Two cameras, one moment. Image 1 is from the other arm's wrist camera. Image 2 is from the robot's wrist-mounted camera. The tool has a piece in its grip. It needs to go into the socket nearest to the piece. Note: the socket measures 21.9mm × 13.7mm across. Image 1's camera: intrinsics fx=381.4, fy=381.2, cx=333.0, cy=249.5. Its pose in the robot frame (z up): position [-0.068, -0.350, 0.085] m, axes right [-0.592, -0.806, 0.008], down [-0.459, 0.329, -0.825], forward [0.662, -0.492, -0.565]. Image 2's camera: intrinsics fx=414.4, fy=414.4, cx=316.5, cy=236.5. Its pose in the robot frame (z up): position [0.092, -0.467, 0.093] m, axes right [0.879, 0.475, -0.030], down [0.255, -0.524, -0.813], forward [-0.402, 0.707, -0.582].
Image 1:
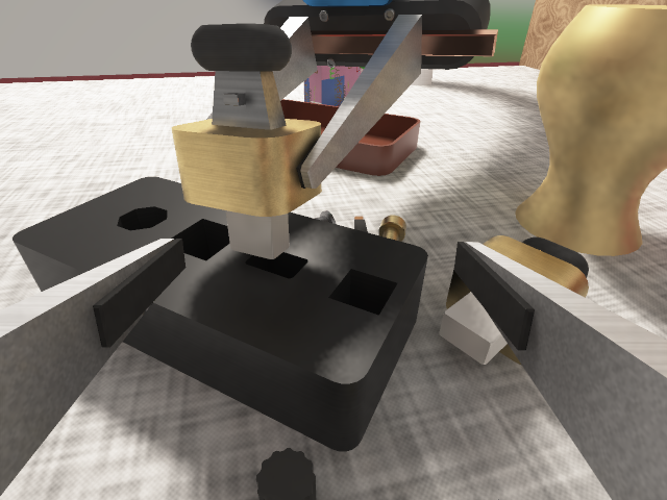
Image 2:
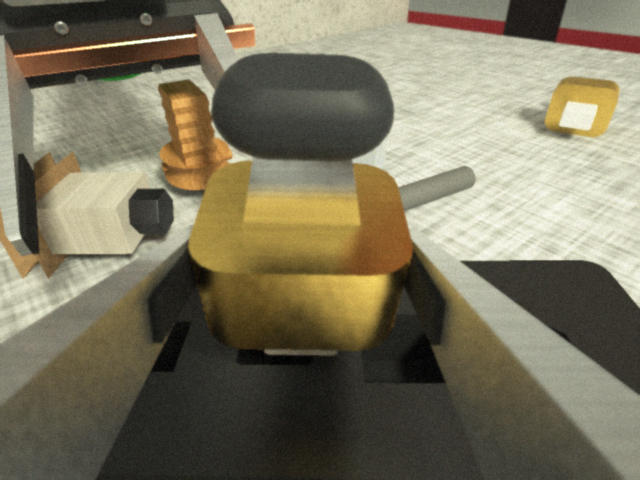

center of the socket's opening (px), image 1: [276, 261]
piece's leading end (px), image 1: [260, 248]
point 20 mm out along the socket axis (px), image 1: [272, 217]
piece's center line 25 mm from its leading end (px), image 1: [254, 187]
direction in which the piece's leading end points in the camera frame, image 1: [0.00, 0.89, 0.45]
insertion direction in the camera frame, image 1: [-0.01, 0.83, 0.56]
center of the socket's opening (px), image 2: [276, 345]
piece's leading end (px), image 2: [301, 337]
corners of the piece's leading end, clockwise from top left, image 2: [269, 320], [334, 321], [335, 355], [265, 354]
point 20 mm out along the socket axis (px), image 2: [270, 295]
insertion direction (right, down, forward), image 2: [0.03, 0.81, 0.58]
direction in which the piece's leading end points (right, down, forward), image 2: [-0.03, 0.74, 0.67]
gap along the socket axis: 3.8 mm
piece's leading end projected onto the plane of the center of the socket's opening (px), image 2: [302, 345]
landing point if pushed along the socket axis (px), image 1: [261, 256]
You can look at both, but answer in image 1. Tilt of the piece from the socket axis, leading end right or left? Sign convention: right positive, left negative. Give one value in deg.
-1.2
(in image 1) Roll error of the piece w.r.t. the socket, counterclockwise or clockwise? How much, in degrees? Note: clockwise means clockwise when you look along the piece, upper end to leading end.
1.8 degrees counterclockwise
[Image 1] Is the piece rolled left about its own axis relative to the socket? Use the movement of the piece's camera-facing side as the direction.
no
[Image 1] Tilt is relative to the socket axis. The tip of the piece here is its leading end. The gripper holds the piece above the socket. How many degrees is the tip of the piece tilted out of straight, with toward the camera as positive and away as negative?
+7.5°
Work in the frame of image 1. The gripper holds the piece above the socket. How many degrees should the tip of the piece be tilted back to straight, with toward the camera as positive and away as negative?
-7.5°
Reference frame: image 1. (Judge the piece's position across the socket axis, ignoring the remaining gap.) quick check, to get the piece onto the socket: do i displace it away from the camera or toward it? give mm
toward the camera, 4.7 mm
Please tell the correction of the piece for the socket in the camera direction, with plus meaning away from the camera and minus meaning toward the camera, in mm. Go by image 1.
-4.7 mm
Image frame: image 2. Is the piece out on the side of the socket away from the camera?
No
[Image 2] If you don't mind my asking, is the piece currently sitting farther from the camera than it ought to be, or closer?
closer
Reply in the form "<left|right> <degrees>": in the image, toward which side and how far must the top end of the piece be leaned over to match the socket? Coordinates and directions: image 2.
left 2.6
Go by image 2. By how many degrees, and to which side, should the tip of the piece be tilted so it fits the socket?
2.6° to the right
